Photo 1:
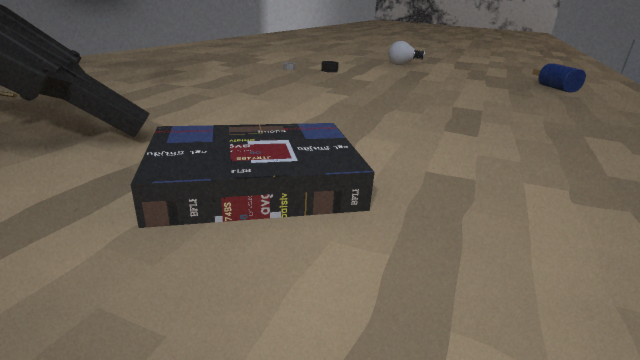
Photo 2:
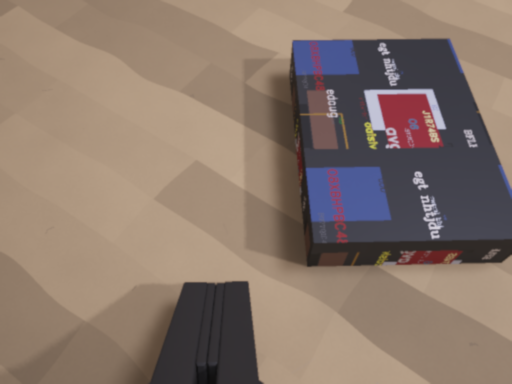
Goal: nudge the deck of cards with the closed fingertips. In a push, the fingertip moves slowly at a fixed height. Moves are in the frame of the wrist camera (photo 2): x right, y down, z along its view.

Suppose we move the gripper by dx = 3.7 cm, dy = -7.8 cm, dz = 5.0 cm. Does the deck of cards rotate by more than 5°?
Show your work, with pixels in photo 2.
The push goes from (216, 297) to (318, 78).
In photo 2, it goes mostly up.
The center of mass is at (386, 140).
The push's line passes left of the center of mass.
Pushing up, left of the center of mass, turns it clockwise.
Answer: Yes.

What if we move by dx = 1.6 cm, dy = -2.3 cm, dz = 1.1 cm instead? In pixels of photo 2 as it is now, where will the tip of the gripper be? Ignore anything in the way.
(269, 218)
